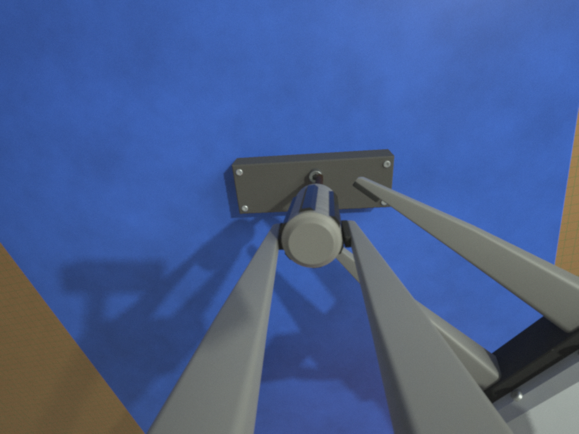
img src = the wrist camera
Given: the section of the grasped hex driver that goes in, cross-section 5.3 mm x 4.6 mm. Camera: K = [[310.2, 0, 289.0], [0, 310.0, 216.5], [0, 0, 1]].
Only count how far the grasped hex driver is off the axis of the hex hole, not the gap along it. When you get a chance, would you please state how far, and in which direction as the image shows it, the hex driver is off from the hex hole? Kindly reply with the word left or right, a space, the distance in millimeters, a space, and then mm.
right 3.0 mm
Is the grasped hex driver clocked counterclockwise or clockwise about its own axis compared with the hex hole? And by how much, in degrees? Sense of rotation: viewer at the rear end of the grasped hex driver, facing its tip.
Unclear from this view: probably between 20° clockwise and 14° counterclockwise. I'd look again from closer, or from another side.
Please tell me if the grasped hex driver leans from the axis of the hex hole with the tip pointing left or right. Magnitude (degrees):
right, 3°
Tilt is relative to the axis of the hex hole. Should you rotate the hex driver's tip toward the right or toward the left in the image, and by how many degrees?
Toward the left, 3°
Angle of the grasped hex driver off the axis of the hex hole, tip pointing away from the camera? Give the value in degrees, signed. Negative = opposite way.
8
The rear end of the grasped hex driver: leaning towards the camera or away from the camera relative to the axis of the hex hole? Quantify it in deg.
towards, 8°
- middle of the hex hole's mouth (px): (315, 177)
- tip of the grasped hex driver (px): (319, 176)
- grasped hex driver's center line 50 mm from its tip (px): (317, 193)
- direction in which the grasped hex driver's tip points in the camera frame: [0.12, -0.32, 0.94]
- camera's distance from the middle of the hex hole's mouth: 23.1 cm
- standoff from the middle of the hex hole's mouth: 1.6 mm
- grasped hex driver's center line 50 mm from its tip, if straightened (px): (323, 205)
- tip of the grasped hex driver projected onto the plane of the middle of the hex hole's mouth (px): (319, 176)
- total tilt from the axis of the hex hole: 9°
